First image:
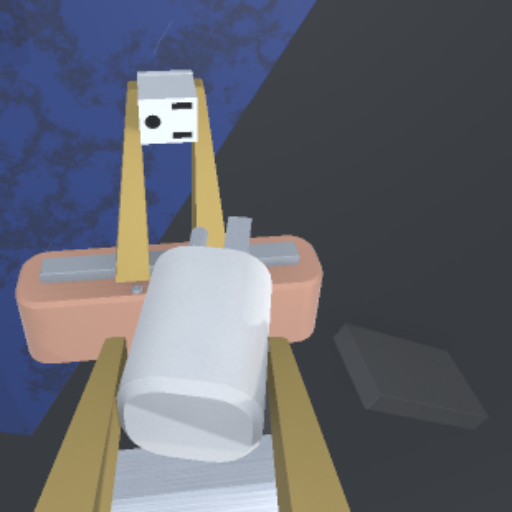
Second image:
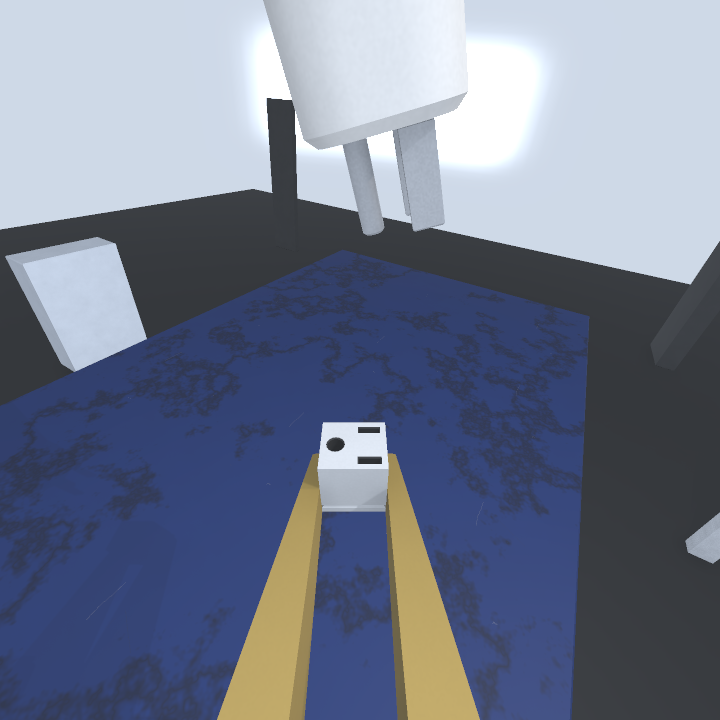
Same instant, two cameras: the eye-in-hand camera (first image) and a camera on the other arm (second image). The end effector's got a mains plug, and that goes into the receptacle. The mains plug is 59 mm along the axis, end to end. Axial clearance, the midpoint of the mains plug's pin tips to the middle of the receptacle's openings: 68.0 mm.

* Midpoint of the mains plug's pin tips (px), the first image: (221, 233)
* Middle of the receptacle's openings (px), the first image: (168, 121)
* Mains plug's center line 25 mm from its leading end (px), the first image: (209, 301)
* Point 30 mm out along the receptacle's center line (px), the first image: (173, 167)
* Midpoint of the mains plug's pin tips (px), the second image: (400, 225)
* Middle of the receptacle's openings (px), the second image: (353, 444)
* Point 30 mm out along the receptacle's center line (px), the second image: (352, 371)
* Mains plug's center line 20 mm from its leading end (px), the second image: (381, 116)
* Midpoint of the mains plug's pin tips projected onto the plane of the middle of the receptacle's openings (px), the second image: (386, 437)
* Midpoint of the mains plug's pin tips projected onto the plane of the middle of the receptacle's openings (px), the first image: (197, 113)

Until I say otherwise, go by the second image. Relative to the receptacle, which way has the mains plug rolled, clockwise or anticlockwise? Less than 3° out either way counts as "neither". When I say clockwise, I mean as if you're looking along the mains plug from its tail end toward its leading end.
neither

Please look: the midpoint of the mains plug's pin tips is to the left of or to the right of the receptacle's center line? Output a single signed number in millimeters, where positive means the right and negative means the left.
+10.8

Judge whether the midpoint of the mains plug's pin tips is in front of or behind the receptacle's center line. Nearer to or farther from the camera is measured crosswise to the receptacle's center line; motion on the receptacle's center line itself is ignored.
Behind

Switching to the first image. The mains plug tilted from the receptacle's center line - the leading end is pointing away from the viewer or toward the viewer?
Away

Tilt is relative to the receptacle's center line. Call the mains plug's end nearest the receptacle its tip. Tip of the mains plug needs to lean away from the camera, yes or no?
No

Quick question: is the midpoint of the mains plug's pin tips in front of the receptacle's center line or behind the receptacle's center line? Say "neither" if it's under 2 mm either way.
neither

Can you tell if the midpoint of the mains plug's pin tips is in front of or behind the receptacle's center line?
In front
